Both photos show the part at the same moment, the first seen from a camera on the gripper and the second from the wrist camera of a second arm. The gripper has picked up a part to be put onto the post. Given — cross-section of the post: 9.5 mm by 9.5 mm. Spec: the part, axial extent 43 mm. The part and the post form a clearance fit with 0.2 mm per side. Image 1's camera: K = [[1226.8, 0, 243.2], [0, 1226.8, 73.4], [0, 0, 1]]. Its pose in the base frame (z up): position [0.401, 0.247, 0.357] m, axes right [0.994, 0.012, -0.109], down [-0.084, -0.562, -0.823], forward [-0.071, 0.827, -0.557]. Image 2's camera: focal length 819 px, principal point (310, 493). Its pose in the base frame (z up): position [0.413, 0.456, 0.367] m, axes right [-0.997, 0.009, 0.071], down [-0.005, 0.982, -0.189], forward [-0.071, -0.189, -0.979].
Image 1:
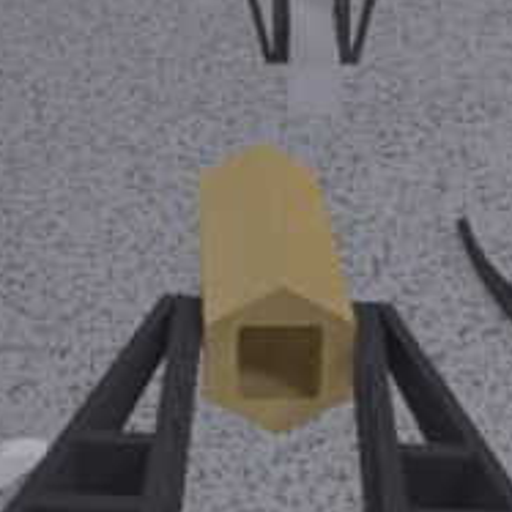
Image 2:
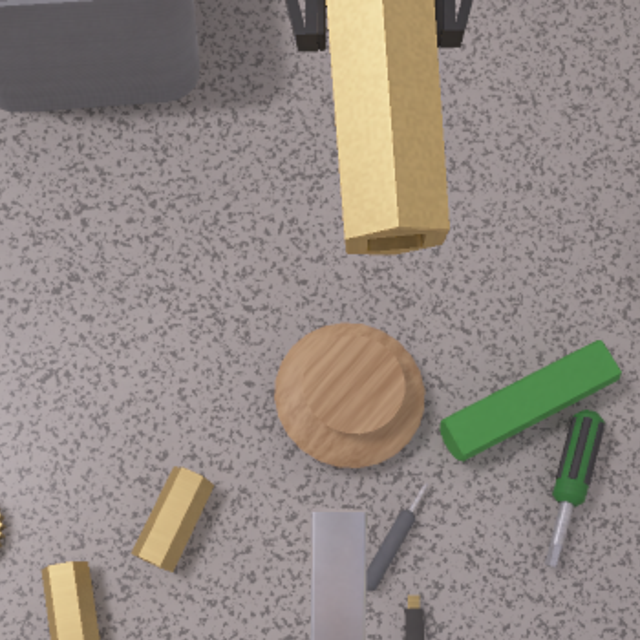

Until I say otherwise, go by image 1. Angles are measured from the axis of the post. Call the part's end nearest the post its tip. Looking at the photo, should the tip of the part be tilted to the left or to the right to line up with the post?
To the right.
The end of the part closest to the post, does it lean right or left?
It leans left.
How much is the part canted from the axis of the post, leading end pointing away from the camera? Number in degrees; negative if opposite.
1
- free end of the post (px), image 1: (314, 91)
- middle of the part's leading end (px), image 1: (256, 204)
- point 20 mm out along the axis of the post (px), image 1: (316, 135)
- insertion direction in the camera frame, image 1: [0.04, -0.36, 0.93]
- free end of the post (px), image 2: (338, 510)
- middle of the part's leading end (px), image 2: (395, 243)
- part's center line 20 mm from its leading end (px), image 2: (387, 124)
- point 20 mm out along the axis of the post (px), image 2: (340, 395)
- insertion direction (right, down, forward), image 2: [-0.01, 1.00, 0.04]
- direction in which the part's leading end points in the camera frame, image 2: [0.08, 0.99, 0.07]
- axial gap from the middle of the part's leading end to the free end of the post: 46 mm
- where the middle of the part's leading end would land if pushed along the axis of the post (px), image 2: (392, 511)
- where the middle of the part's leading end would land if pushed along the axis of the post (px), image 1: (263, 90)
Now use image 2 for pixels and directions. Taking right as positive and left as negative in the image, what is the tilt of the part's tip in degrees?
5°
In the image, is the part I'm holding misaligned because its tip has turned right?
Yes
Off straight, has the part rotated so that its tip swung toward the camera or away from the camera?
Away from the camera
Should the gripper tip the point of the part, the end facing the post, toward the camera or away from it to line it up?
Toward the camera
